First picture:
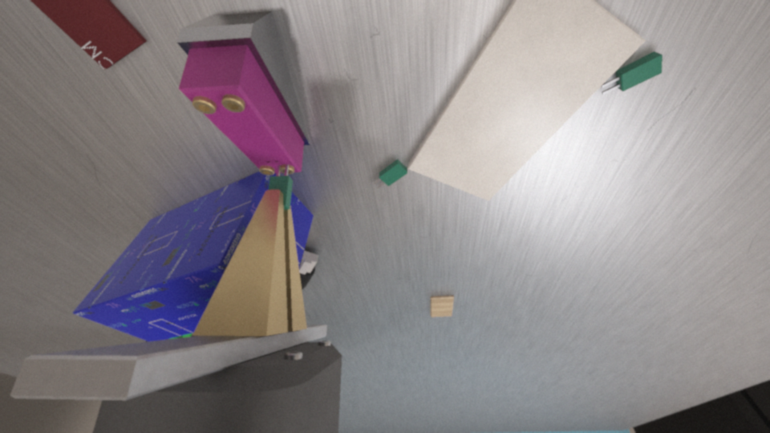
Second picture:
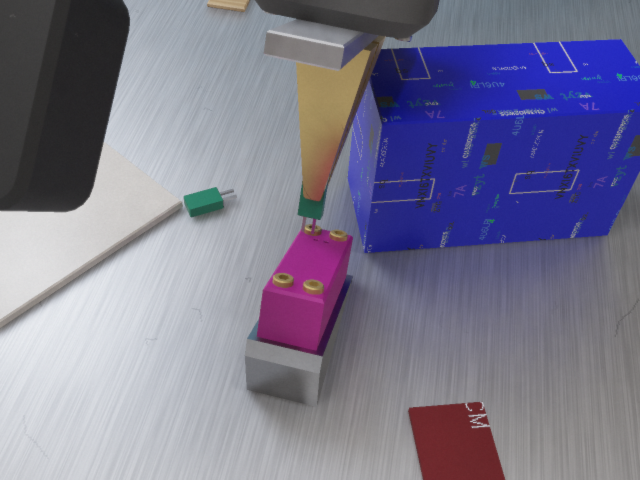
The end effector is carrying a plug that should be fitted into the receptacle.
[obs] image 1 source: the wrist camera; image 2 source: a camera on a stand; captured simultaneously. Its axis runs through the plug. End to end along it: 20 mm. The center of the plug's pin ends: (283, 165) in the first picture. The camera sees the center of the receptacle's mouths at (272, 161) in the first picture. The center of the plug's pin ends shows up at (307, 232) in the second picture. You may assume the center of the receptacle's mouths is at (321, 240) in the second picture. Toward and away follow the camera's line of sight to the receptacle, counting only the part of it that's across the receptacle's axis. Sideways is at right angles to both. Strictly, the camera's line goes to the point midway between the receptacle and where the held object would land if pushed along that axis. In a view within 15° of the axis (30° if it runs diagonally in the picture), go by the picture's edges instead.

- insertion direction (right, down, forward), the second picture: [-0.14, 0.91, 0.39]
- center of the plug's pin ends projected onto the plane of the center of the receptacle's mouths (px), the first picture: (283, 161)
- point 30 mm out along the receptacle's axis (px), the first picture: (263, 227)
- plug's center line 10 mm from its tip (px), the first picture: (280, 186)
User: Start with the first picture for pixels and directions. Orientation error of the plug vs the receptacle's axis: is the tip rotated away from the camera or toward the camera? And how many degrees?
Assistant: away, 1°
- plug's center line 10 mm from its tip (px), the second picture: (311, 205)
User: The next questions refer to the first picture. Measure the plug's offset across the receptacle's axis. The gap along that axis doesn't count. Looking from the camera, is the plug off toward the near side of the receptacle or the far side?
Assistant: Near side
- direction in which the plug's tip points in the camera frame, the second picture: [-0.14, 0.90, 0.40]
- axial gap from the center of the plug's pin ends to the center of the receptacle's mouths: 2.1 mm
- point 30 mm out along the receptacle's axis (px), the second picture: (334, 157)
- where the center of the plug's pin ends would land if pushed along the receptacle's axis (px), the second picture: (306, 237)
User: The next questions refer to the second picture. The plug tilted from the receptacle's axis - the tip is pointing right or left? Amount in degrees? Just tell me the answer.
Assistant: 0°
